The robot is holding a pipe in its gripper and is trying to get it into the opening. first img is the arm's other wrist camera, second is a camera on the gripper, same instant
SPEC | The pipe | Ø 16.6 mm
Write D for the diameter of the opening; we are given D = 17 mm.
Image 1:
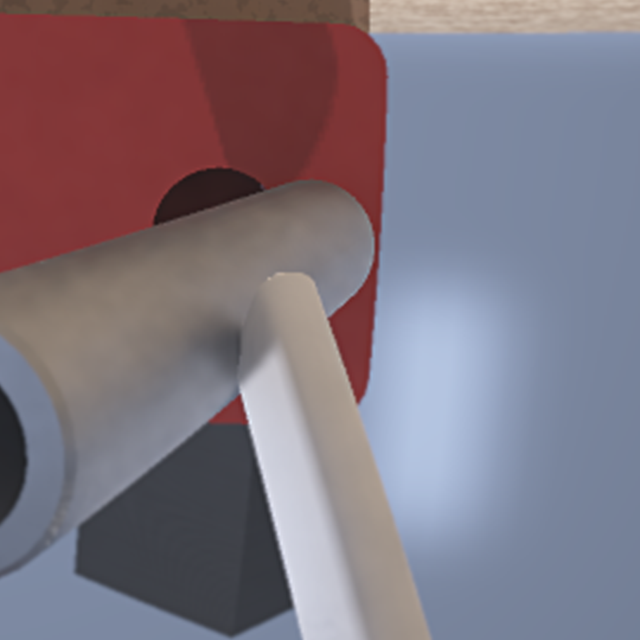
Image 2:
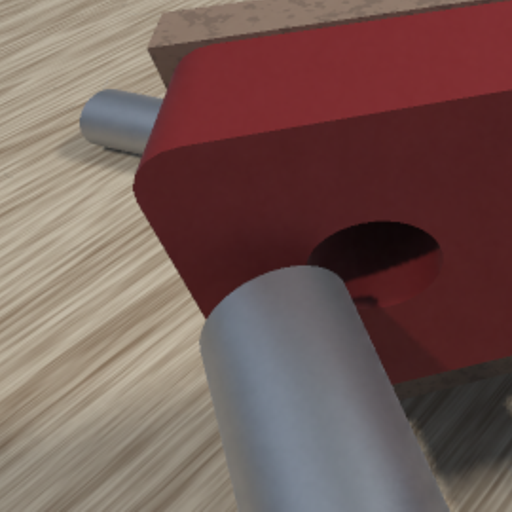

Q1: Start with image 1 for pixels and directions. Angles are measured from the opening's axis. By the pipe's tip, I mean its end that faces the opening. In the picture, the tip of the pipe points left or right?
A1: right

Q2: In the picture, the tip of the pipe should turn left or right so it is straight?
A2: left

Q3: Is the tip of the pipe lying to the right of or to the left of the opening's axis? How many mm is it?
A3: right, 11.3 mm

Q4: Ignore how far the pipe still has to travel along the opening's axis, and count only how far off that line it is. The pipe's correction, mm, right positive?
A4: -11.3 mm

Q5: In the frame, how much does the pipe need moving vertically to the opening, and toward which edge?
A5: 0.9 mm, toward the top edge
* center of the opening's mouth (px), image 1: (217, 233)
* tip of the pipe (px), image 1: (309, 246)
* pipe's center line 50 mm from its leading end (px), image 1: (186, 315)
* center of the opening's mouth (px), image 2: (376, 267)
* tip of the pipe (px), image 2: (277, 320)
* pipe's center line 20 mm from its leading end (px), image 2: (329, 467)
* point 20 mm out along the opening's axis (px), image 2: (377, 418)
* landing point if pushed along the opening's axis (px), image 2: (282, 283)
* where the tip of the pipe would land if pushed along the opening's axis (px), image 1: (304, 240)

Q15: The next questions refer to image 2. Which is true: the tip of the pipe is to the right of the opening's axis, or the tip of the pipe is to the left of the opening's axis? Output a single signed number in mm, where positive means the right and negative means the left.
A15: -11.1

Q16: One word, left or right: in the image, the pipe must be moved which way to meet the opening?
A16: right
